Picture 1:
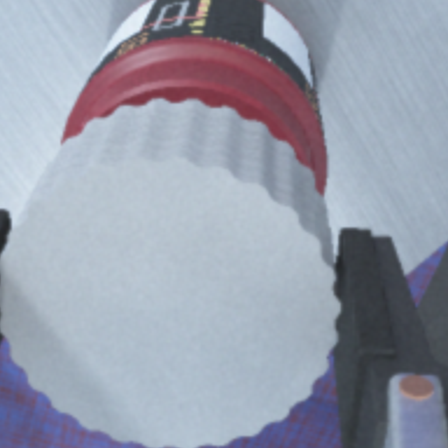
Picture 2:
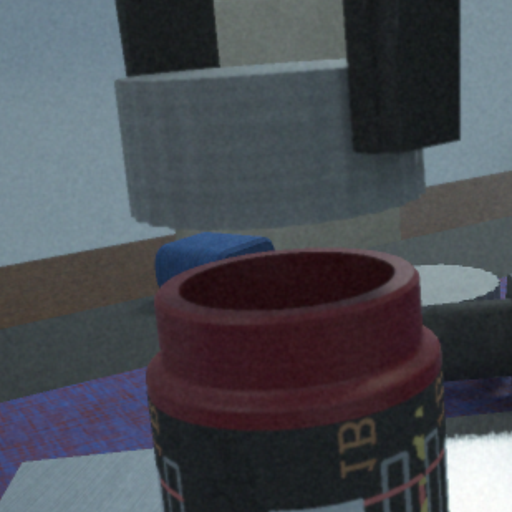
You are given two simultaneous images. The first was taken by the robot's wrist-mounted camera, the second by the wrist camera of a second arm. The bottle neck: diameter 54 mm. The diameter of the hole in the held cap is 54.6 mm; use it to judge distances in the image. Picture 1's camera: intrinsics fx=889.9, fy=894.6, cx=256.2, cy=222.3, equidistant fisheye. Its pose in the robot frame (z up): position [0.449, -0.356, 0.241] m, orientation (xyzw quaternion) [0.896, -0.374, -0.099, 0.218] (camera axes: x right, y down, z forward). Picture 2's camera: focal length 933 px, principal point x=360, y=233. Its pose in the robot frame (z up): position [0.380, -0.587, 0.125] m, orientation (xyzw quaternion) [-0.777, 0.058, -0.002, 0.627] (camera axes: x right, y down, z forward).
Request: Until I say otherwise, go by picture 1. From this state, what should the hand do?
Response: It's lined up and straight, so slide it straight on.
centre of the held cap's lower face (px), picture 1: x=178, y=243
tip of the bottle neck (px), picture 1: x=185, y=204
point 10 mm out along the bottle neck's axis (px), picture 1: x=181, y=227
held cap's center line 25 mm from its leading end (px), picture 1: x=164, y=316
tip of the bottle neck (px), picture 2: x=287, y=277
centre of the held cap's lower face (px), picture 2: x=280, y=198
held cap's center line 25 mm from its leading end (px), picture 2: x=268, y=72
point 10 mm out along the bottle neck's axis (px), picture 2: x=283, y=230
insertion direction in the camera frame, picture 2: [0.07, 0.97, 0.21]
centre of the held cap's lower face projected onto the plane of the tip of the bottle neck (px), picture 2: x=287, y=278
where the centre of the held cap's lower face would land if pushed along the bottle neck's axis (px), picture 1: x=185, y=204
